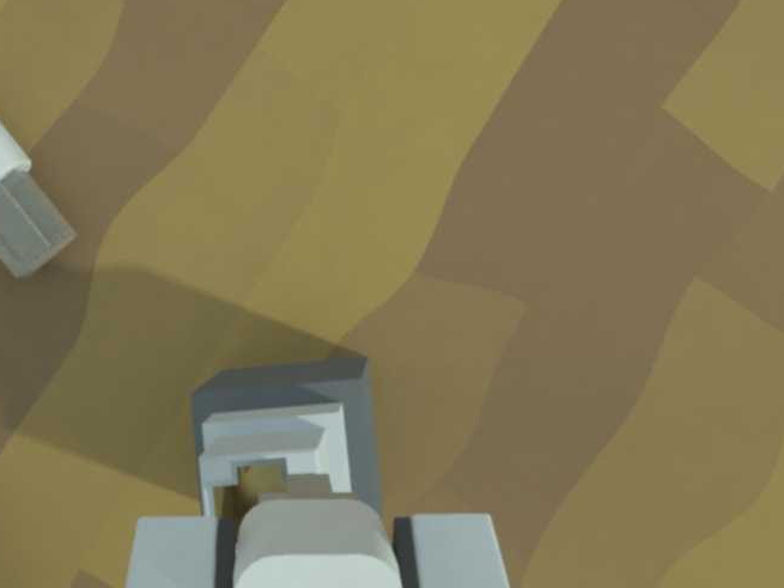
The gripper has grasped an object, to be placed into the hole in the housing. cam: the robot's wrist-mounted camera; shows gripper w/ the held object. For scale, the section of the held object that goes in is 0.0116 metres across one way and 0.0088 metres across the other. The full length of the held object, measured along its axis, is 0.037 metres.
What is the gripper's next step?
Tilt the object's rear end 6 degrees left, pivoting on its tip. Turn it 5 degrees counterclockwise, as seen from its rear end. Move the object 6 mm left and 1 mm down in the image. Then guide it straight in.
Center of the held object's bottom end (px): [308, 520]
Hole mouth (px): [263, 512]
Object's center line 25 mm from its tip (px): [314, 582]
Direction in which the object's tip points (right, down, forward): [0.00, 0.06, 1.00]

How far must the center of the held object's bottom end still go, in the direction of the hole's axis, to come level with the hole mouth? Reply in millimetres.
Unclear from nearly end-on: roughly 0 to 14 mm. A look from the side would settle it.
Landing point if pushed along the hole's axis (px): [313, 503]
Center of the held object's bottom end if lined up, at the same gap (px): [254, 529]
